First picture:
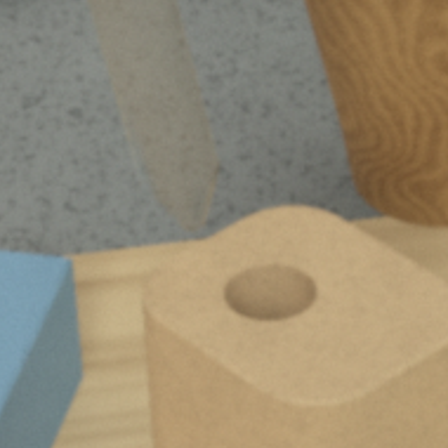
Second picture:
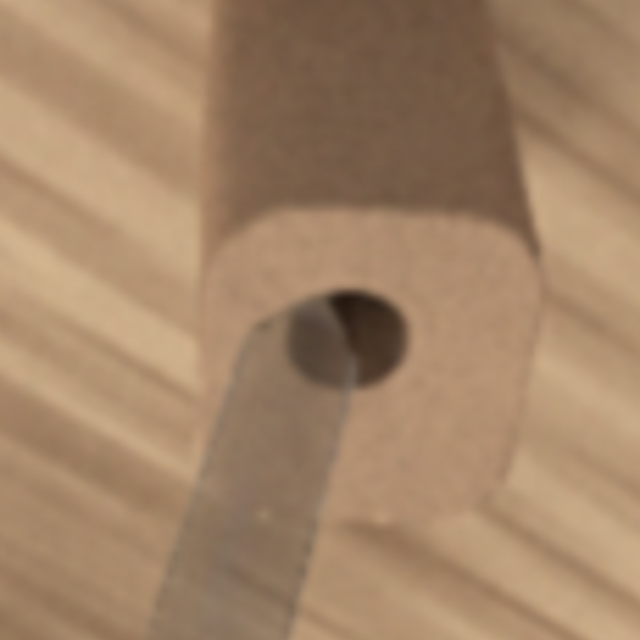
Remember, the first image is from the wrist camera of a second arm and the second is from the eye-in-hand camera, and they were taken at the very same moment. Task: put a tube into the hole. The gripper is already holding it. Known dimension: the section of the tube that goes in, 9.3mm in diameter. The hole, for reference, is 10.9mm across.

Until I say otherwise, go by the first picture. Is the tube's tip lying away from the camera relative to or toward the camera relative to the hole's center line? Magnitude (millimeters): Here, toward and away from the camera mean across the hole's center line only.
away, 4.1 mm
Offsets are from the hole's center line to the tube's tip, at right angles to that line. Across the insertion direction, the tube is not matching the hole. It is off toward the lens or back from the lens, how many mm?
Back from the lens, 4.1 mm.
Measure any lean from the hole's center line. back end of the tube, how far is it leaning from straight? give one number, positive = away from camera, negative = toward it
-7°
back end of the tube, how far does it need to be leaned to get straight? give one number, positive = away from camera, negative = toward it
+7°
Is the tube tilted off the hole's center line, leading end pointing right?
yes
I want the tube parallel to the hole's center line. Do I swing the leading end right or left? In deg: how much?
left, 9 deg
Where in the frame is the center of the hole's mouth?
[270, 292]
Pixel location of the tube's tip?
[194, 225]
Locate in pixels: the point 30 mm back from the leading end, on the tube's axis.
[139, 26]
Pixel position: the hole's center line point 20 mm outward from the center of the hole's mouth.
[264, 150]
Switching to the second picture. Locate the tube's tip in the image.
[315, 306]
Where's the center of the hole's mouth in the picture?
[347, 341]
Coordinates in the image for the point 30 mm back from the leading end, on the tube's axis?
[246, 538]
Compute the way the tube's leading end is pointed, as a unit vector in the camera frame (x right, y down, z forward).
[0.21, -0.58, 0.79]
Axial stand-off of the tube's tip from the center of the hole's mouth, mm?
7.3 mm
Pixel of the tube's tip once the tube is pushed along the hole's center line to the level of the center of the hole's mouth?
[312, 257]
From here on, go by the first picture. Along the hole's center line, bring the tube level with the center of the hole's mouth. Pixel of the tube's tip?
[197, 275]
